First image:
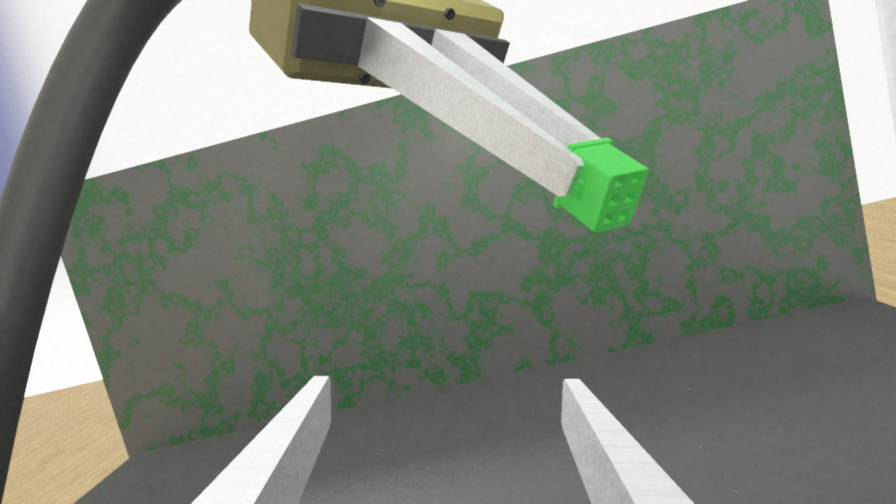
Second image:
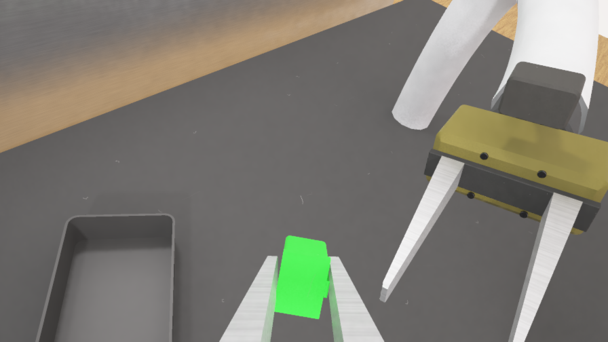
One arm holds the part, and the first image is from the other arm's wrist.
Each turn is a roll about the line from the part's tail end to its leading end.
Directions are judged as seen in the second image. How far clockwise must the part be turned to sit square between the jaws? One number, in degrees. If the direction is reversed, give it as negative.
-10
